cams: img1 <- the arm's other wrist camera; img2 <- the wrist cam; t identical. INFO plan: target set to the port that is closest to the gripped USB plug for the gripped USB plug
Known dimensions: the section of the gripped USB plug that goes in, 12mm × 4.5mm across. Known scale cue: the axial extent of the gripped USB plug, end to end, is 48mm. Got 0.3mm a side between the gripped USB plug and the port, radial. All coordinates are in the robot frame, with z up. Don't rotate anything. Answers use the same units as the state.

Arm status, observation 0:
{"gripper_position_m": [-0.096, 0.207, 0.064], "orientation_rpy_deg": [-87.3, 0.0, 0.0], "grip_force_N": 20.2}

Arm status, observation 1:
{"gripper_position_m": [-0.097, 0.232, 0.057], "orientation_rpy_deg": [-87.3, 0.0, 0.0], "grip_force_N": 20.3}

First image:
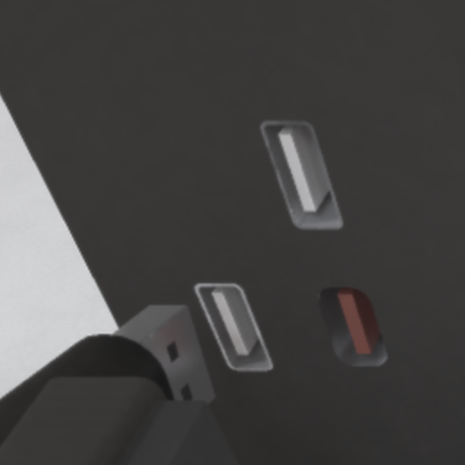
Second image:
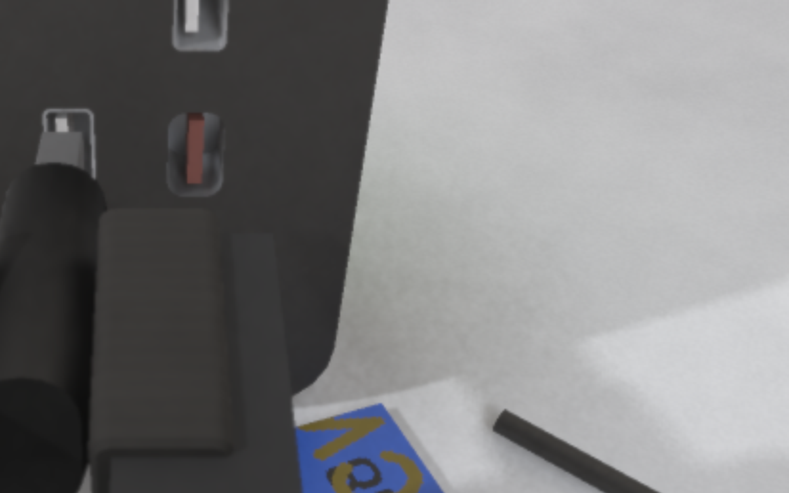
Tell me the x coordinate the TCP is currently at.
-0.097 m
